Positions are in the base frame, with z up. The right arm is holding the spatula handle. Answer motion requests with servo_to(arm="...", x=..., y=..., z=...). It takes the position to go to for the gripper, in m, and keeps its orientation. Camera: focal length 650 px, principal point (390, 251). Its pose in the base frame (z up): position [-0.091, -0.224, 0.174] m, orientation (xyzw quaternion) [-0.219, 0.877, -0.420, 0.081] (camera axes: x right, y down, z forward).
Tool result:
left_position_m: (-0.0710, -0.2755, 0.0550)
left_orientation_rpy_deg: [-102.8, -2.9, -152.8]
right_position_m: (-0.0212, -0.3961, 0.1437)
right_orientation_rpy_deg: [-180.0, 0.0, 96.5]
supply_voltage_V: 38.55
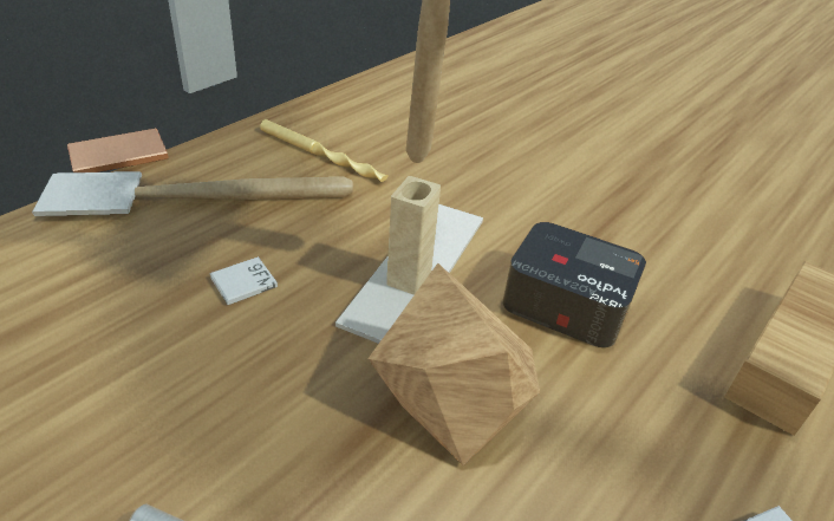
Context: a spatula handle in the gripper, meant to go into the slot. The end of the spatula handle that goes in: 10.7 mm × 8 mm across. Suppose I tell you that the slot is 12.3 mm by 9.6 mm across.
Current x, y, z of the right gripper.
(-0.0212, -0.3961, 0.1437)
